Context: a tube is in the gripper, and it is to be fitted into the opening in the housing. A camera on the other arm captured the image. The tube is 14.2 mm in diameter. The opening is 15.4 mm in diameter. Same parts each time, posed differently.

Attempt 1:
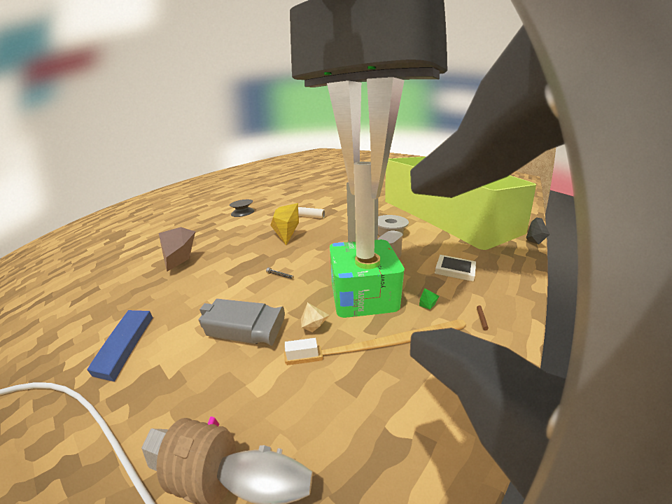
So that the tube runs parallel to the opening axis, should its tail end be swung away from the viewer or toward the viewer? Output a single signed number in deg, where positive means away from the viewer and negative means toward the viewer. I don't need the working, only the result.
0

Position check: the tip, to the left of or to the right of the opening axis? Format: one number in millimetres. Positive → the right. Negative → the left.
-2.0

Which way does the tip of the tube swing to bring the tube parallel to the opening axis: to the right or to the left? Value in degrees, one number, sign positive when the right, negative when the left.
-1

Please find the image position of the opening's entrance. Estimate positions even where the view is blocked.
(367, 257)

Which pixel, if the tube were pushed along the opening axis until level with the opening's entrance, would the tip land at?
(365, 256)

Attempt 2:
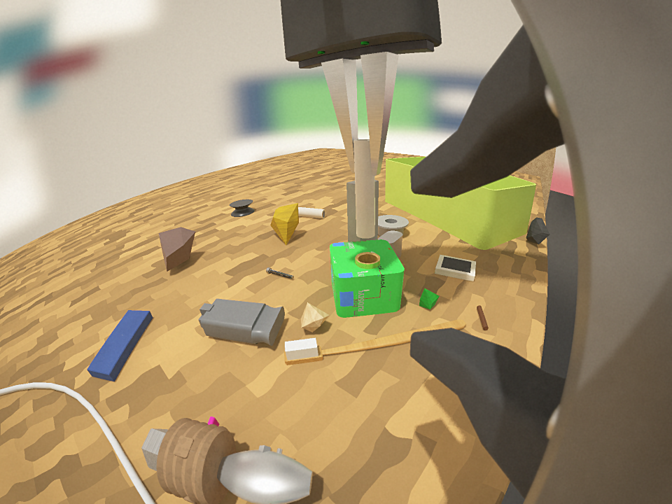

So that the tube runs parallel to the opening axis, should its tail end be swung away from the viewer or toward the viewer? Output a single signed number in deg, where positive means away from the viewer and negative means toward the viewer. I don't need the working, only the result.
0

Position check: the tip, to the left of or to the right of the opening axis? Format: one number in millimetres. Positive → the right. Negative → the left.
-1.8

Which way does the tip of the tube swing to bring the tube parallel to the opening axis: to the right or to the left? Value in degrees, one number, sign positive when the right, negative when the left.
-1

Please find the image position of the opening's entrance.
(367, 257)

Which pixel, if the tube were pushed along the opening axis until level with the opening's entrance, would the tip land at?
(365, 255)

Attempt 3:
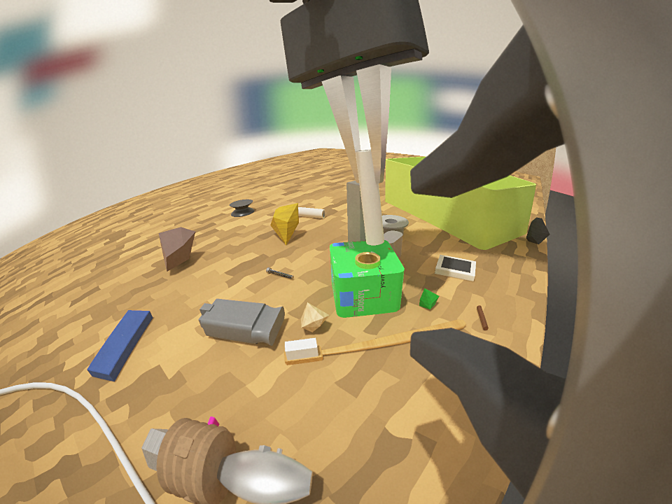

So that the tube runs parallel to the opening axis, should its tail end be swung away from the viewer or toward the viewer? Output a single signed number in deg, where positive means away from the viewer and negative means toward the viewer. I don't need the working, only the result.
-4

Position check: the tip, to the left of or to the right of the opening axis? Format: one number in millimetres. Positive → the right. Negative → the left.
5.6

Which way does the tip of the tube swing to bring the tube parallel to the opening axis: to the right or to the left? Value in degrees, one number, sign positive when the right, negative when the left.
-6

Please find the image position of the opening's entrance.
(367, 257)

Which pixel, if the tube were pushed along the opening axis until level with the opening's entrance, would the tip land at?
(374, 253)

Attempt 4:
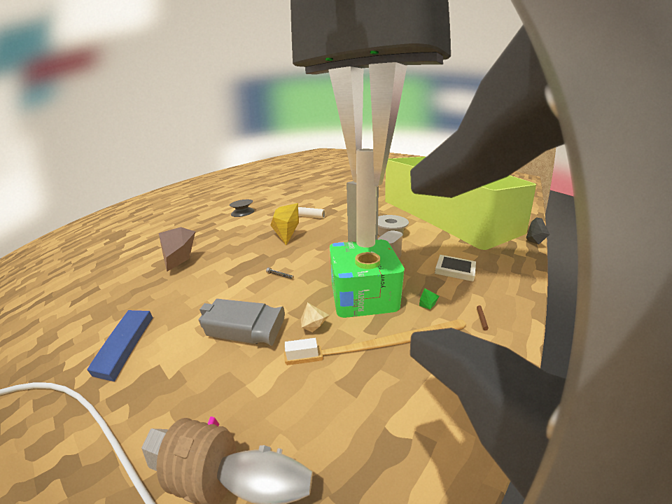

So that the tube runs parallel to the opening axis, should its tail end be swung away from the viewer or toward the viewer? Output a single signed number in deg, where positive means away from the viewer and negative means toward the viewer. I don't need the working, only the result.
2

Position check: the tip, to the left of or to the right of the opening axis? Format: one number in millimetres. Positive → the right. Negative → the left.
-1.6

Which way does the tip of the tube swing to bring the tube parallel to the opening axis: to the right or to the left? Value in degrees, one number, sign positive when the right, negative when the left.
1

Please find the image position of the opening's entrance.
(367, 257)

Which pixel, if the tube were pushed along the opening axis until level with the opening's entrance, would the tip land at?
(365, 256)
